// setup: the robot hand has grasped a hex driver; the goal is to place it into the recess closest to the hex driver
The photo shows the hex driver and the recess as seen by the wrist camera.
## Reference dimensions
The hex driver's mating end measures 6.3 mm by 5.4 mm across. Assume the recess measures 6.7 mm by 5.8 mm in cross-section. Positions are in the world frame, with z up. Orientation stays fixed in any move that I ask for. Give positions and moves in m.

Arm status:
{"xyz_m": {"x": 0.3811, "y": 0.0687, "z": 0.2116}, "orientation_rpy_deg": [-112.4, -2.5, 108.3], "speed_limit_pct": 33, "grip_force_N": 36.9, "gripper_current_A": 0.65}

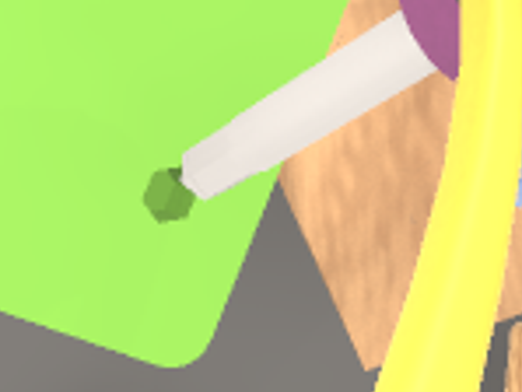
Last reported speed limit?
33%

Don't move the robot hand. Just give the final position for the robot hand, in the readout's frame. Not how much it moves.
{"x": 0.3811, "y": 0.0687, "z": 0.2116}
